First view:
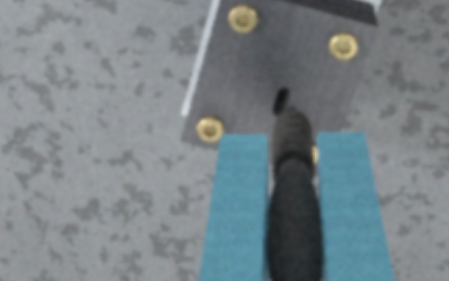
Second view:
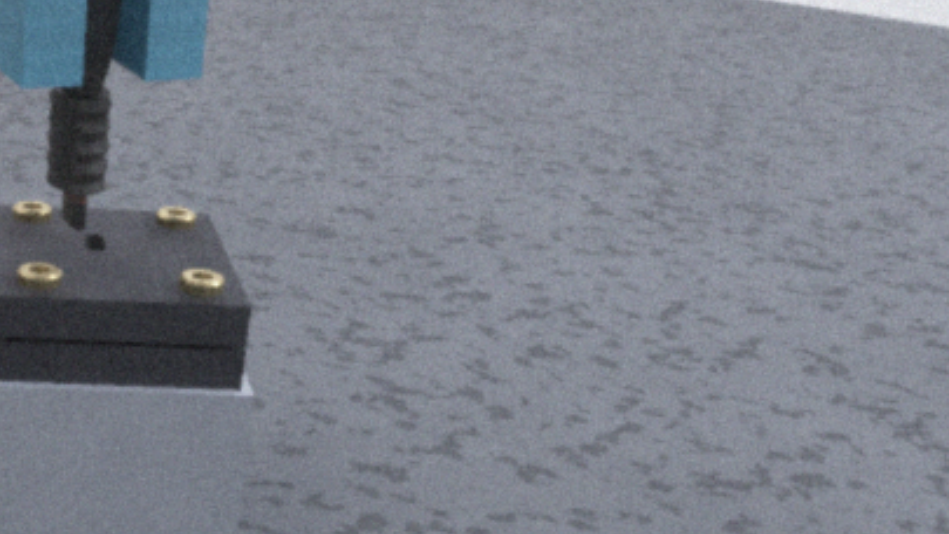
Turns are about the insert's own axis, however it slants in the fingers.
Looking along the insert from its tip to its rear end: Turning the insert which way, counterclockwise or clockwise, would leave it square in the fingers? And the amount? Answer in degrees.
0°
